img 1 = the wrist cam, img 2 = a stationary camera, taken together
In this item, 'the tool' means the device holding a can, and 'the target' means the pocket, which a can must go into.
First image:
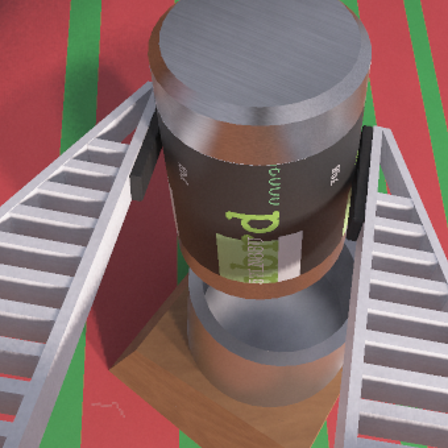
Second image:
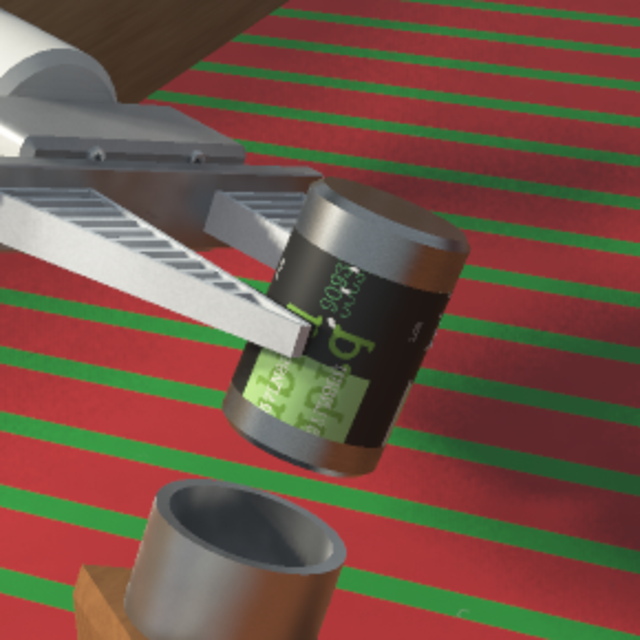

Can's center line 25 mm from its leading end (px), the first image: [262, 157]
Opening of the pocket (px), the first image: [281, 275]
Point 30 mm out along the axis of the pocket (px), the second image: [291, 404]
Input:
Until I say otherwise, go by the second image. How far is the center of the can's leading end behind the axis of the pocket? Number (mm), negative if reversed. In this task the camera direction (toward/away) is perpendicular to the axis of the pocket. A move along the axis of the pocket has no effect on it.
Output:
5.3
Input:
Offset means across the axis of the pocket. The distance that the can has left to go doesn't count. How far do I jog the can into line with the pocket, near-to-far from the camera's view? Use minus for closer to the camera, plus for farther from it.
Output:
-5.3 mm
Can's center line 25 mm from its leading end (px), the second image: [338, 342]
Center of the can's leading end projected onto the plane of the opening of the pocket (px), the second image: [269, 521]
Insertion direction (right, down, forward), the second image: [-0.29, 0.88, 0.37]
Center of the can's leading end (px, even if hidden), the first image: [263, 228]
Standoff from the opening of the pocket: 20.0 mm
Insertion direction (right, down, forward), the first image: [-0.18, 0.67, 0.72]
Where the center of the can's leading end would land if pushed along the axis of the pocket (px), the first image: [255, 271]
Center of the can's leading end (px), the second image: [295, 443]
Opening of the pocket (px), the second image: [251, 525]
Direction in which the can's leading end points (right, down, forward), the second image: [-0.36, 0.88, 0.30]
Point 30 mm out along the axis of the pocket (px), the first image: [296, 208]
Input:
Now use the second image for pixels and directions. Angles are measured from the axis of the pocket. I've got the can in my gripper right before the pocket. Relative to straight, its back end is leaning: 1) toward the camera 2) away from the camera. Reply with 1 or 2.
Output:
2
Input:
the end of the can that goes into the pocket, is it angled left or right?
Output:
left
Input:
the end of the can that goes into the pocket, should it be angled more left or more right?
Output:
right
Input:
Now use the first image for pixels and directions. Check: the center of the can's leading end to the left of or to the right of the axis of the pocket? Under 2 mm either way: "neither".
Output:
Left
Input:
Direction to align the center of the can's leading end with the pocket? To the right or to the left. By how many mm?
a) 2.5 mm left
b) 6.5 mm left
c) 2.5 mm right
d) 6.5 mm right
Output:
d
